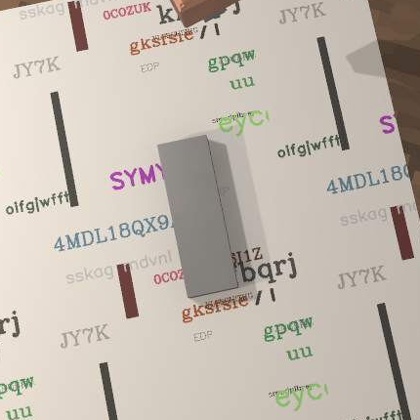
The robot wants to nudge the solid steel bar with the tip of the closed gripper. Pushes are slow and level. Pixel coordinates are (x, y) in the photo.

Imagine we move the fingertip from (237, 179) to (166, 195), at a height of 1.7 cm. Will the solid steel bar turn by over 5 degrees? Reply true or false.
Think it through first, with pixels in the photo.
In the photo, it goes mostly left.
The center of mass is at (198, 216).
The push's line passes above the center of mass.
Pushing left, above the center of mass, turns it counterclockwise.
Answer: true
